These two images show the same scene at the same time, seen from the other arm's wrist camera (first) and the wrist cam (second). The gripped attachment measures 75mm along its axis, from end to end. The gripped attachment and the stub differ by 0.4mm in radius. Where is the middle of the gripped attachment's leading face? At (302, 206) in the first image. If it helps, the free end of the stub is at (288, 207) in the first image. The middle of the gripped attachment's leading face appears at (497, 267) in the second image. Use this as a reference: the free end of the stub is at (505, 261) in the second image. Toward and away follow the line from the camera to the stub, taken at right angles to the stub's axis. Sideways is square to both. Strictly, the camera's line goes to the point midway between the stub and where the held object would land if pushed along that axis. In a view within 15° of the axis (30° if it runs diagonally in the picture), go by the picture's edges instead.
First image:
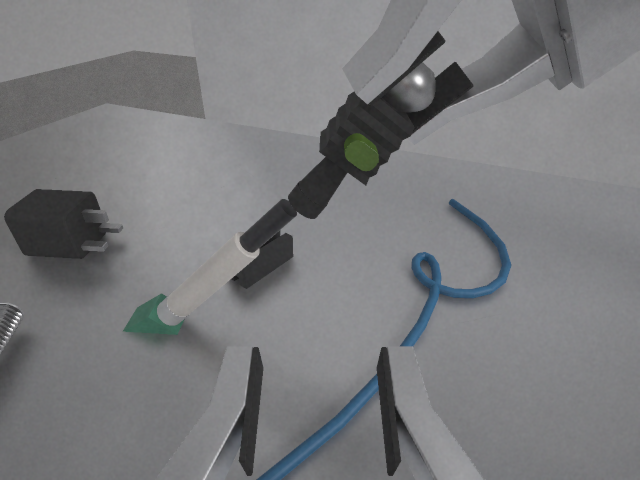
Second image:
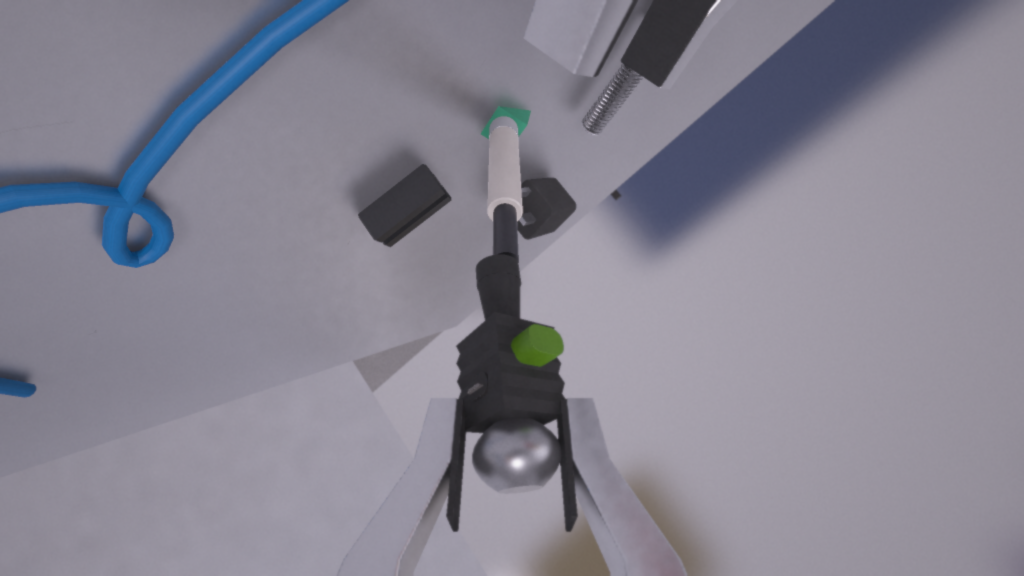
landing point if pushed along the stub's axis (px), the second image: (497, 257)
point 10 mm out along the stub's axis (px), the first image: (303, 194)
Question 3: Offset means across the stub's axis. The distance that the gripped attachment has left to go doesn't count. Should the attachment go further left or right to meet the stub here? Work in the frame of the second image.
right
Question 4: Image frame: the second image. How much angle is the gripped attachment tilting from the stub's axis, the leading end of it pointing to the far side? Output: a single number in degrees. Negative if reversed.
-7.3
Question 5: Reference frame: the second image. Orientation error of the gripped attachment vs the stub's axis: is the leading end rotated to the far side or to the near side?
near side
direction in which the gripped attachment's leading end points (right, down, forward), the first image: [-0.60, 0.66, 0.45]
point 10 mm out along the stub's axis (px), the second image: (506, 280)
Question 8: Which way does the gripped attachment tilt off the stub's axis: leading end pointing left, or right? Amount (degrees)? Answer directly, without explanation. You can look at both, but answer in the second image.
left, 4.8 degrees
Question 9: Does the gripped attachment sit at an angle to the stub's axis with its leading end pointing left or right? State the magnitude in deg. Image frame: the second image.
left, 4.8 degrees
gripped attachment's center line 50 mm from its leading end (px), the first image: (376, 116)
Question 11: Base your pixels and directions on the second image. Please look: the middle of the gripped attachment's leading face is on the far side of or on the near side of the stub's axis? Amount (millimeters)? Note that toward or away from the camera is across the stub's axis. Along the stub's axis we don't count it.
near side, 2 mm
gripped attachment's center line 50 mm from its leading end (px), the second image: (511, 399)
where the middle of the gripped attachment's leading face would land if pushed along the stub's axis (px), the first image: (294, 213)
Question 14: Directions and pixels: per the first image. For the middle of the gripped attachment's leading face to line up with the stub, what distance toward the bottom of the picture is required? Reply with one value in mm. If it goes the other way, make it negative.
-4
